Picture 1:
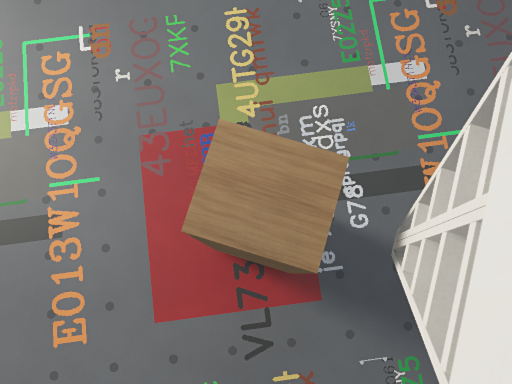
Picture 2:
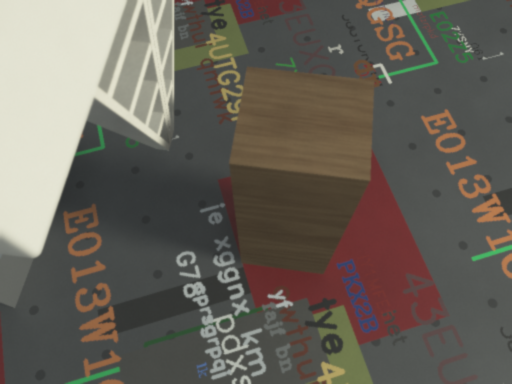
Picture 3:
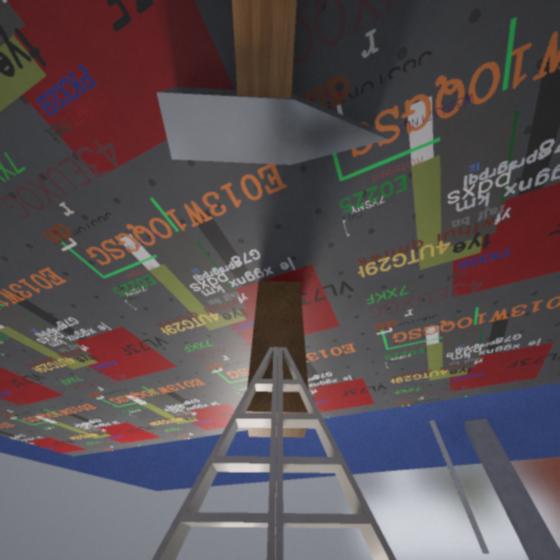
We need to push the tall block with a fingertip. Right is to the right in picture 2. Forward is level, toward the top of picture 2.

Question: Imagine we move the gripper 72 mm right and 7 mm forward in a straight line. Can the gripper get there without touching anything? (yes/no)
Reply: no
